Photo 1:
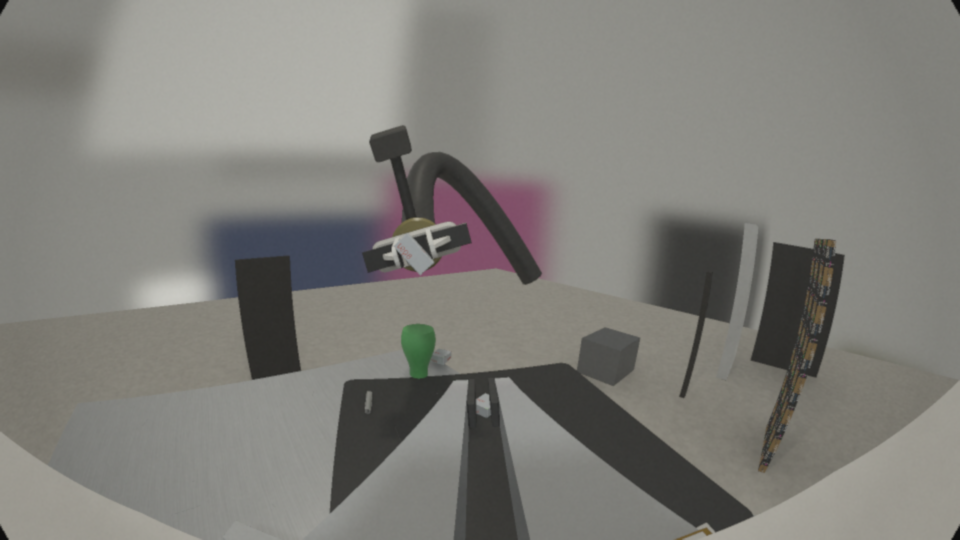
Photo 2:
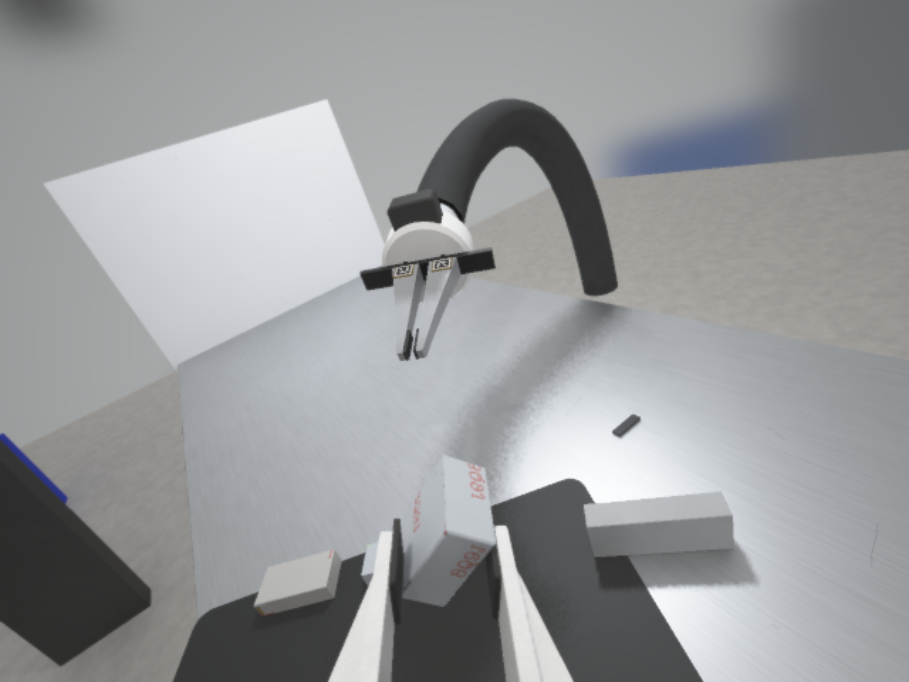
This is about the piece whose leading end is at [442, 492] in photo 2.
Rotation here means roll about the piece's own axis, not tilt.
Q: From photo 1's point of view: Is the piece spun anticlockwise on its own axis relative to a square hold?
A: yes

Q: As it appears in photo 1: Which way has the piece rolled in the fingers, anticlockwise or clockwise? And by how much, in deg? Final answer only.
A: 26.6° anticlockwise

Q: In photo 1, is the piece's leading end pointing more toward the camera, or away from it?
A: toward
